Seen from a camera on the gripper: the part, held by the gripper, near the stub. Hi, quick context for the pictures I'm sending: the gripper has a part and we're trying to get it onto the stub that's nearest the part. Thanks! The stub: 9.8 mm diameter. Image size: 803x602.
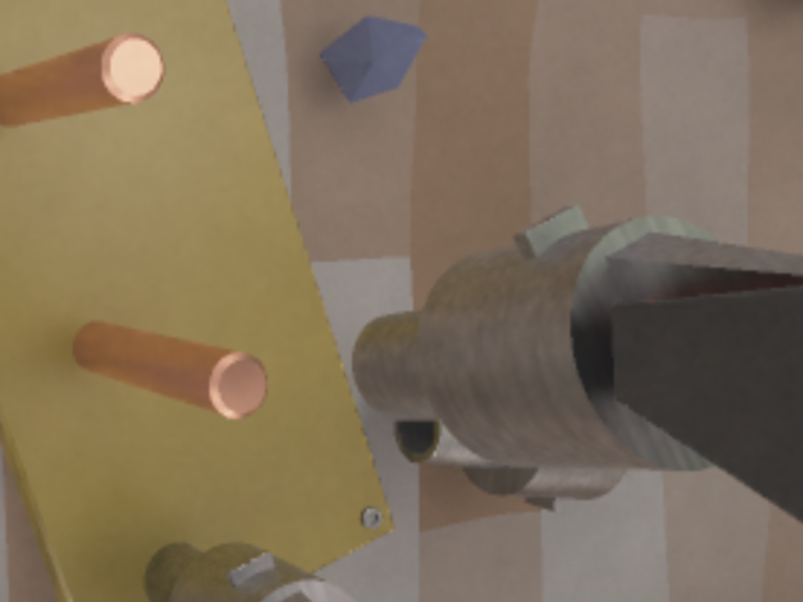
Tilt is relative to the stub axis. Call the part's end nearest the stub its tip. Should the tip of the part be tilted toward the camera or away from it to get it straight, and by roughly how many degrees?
Toward the camera, 3°
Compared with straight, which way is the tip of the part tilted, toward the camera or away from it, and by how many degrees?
Away from the camera, 3°
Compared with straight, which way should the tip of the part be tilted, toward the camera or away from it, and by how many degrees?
Toward the camera, 3°
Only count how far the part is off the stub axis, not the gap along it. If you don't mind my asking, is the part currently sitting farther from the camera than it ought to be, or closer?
farther
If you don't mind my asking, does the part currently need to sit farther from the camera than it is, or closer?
closer
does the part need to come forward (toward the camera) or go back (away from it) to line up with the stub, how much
forward, 9.5 mm
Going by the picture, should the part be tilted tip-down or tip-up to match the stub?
tip-up
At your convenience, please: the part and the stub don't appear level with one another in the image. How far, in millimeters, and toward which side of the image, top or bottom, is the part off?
Toward the top, 7.4 mm
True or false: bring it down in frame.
True
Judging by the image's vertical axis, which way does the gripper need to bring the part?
Down
